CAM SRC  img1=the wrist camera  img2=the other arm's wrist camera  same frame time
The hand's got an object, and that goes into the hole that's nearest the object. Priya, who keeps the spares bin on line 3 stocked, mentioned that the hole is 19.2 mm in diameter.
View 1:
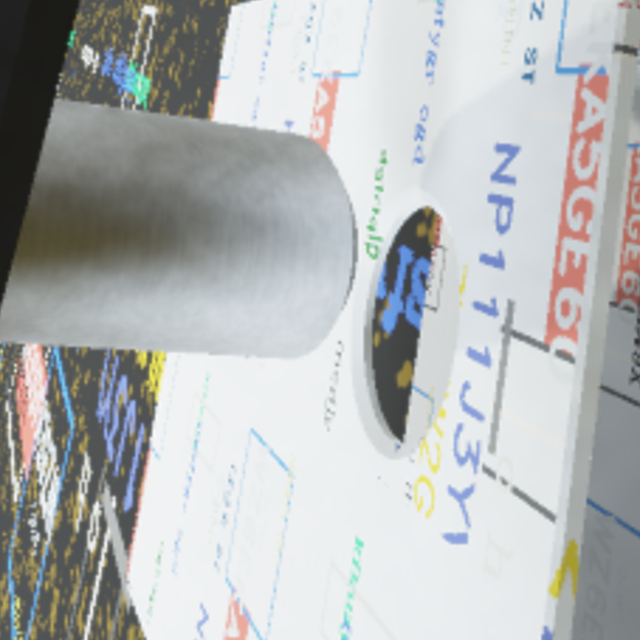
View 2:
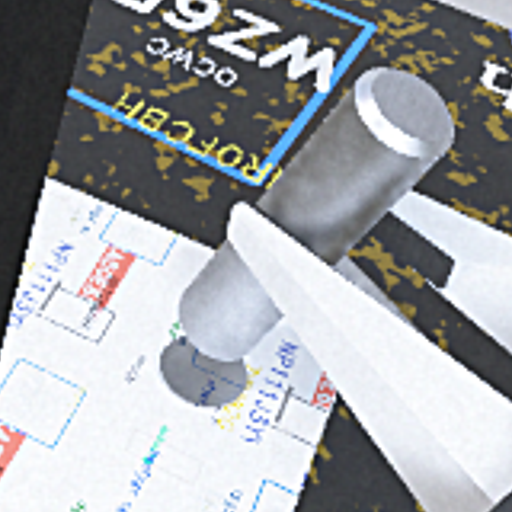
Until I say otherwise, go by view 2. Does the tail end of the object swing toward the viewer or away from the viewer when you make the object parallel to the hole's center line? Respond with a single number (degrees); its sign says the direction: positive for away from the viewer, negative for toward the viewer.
7
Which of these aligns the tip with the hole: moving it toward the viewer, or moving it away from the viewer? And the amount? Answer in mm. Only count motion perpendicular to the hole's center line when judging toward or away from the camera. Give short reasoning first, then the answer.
View 2: tip at (214, 324), hole at (204, 365)
View 1: tip at (306, 244), hole at (399, 317)
Let g be the gap along the axis, d the offset away from view 2's camera, and s the offset to the right in view 2
s ≈ -0.3 mm
In view 2 it looks 8.8 mm out along the axis: 0.63 g + 0.78 d = 8.8
In view 1 it looks 8.2 mm out along the axis: 0.92 g + 0.02 d - 0.39 s = 8.2
Solving: g = 8.7 mm, d = 4.3 mm
Answer: 4.3 mm toward
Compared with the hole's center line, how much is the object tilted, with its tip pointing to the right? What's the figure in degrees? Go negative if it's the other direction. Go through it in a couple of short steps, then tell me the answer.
Tip at (214, 324)
50 mm back along its center line: (324, 201)
If it were straight, that would be at (259, 152)
The difference has a component of 74.6 px to the right
At about 5.53 px/mm, that's 74.6 / 5.53 = 13.5 mm
Its tail end leans asin(13.5 / 50) = 16° that way, so its tip points to the left
Answer: -16
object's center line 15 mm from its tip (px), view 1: (150, 228)
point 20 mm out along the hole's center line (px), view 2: (220, 304)
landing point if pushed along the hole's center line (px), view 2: (207, 350)
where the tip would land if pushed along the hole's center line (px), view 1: (403, 265)
